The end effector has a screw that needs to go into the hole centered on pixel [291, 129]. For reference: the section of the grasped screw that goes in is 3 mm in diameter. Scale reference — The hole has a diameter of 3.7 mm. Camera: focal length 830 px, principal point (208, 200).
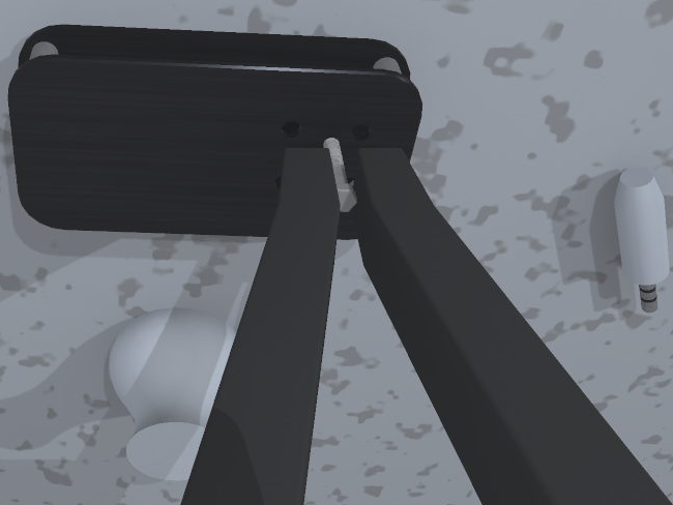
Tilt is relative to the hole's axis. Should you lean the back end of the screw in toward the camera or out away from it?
away
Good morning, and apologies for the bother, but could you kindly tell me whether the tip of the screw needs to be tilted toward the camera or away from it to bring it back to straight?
Toward
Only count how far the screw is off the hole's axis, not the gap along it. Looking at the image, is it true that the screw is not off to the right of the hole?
No
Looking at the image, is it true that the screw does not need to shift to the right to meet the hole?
Yes
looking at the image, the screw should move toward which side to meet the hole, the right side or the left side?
the left side
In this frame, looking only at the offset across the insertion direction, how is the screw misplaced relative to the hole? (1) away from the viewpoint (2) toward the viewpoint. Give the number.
1
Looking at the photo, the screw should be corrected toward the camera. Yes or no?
Yes
